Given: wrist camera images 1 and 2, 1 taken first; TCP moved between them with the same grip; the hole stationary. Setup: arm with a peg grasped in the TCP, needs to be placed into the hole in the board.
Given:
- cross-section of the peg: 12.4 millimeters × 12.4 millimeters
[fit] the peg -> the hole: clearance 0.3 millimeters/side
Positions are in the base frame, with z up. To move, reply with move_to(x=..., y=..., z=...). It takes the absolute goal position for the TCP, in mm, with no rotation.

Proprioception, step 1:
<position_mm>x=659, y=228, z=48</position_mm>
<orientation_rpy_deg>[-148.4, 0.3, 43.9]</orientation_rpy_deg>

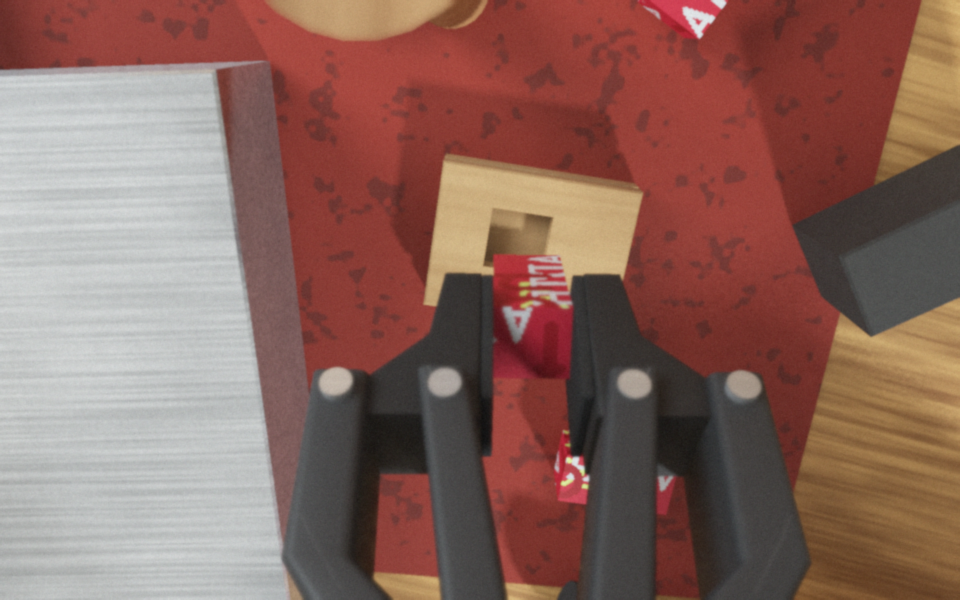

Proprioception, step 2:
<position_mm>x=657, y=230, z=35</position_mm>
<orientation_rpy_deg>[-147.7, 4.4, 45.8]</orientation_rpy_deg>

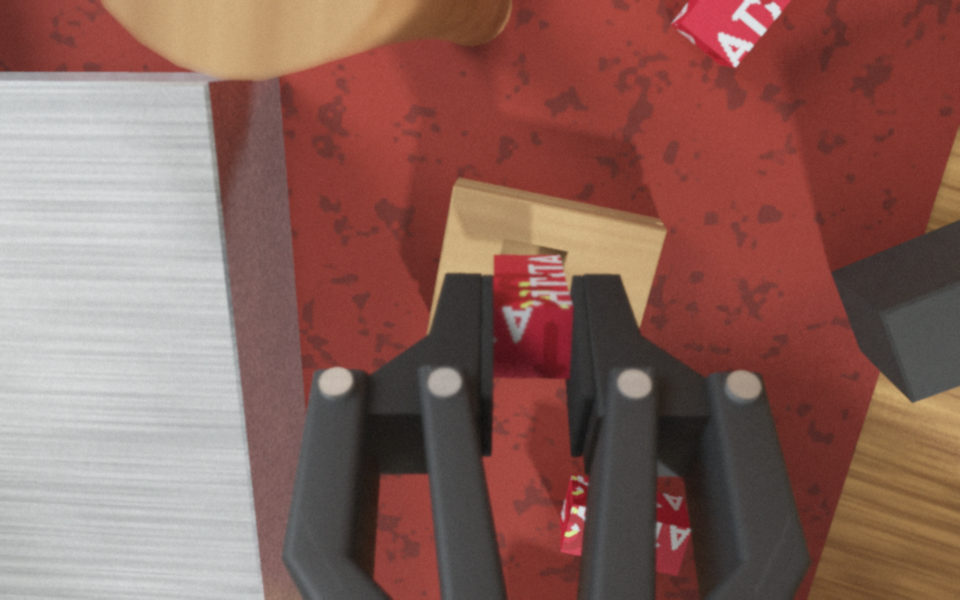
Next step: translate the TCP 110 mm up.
move_to(x=657, y=230, z=145)
